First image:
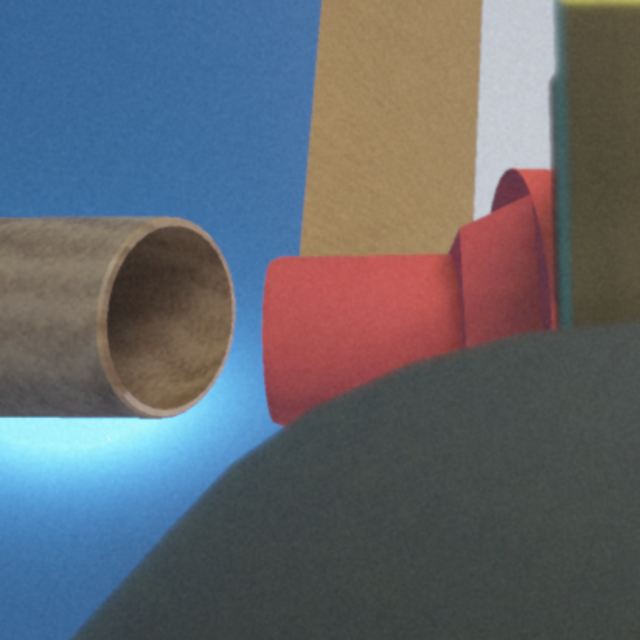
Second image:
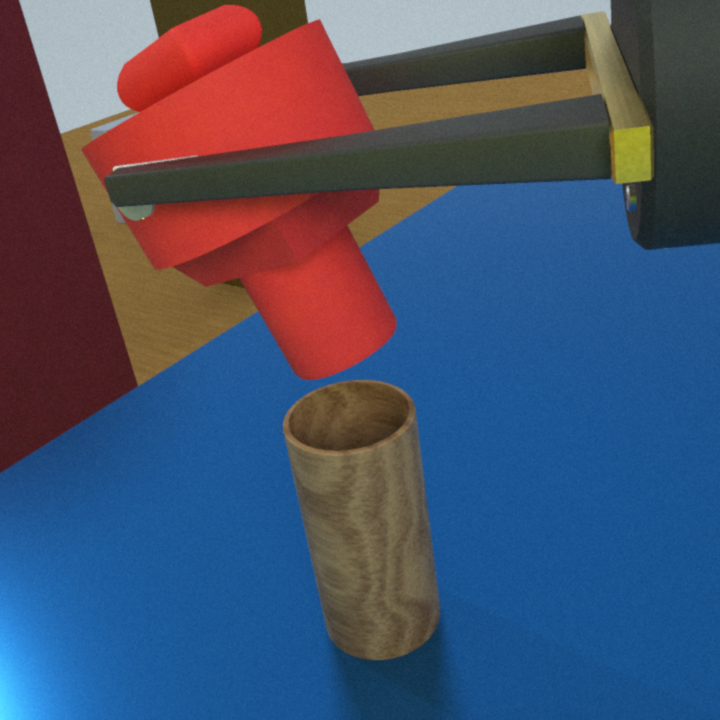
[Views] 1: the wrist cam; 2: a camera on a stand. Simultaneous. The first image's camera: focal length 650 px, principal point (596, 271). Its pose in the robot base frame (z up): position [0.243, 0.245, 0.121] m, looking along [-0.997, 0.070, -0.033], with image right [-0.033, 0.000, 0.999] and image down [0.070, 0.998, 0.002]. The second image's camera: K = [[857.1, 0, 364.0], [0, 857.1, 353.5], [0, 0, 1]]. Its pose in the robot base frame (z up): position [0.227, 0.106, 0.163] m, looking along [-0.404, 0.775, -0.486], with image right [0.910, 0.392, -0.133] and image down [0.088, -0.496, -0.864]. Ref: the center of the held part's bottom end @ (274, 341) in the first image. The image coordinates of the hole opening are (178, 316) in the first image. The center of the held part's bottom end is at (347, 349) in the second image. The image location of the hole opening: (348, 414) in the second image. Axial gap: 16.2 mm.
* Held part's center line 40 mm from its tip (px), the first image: (515, 327)
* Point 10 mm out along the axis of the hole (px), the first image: (238, 317)
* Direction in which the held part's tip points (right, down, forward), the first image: [-0.94, 0.03, -0.33]
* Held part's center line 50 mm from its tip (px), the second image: (242, 159)
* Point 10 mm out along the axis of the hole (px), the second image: (342, 379)
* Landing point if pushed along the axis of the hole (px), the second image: (356, 405)
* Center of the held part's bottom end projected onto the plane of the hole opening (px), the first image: (177, 340)

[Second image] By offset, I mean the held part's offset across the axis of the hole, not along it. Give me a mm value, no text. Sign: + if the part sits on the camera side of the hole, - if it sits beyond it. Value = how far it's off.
-3.1

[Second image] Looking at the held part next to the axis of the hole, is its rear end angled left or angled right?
Left

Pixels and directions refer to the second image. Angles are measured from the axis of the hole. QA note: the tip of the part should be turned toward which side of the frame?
Left

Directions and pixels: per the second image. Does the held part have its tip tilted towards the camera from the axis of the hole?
Yes

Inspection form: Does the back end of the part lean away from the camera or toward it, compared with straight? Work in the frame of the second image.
The back end leans 10.6° away from the camera.

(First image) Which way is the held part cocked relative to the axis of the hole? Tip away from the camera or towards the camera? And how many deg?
Towards, 21.0°
